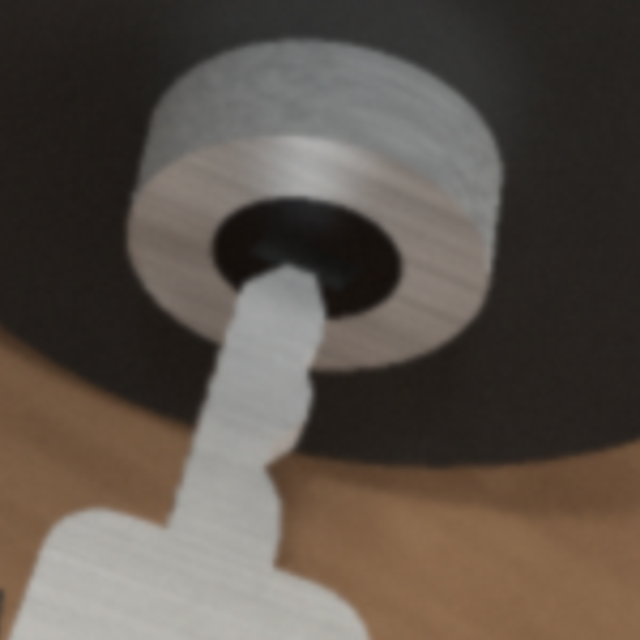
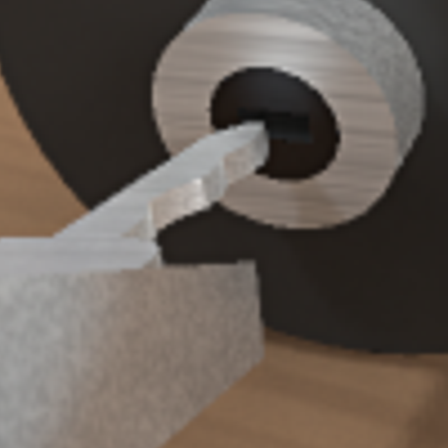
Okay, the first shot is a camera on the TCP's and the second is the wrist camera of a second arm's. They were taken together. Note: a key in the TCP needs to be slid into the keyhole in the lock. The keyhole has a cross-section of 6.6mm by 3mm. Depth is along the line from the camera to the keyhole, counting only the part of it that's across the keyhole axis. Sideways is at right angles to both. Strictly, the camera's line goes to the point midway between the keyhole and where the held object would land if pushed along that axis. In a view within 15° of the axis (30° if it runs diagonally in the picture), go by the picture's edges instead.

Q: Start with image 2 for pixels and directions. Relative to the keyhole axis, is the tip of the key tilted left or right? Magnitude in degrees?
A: right, 12°

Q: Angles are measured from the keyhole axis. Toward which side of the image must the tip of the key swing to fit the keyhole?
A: Left

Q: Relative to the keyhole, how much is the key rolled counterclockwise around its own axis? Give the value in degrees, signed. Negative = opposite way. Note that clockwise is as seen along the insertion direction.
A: +11

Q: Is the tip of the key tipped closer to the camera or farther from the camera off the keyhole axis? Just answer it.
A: farther

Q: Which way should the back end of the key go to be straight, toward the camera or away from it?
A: Away from the camera, by 3°.
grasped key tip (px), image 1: (294, 284)
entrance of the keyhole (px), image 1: (306, 260)
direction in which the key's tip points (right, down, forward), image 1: [0.22, -0.69, 0.70]
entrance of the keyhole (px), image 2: (274, 125)
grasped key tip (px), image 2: (257, 136)
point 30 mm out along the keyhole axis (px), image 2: (118, 340)
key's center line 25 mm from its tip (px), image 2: (77, 261)
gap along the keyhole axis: 2.4 mm
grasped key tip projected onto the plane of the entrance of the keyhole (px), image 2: (268, 122)
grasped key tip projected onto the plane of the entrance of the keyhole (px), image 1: (299, 254)

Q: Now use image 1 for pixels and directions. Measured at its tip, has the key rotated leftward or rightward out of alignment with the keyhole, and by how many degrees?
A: Rightward, 4°

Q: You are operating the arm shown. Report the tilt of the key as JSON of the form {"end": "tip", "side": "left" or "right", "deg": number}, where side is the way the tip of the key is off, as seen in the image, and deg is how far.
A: {"end": "tip", "side": "right", "deg": 4}
